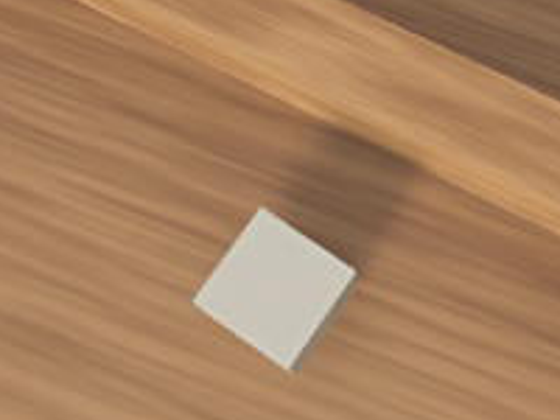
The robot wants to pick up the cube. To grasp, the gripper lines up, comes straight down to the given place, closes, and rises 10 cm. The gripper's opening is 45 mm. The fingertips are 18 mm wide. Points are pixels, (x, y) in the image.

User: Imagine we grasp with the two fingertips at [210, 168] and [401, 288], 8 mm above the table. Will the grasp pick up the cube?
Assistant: Yes
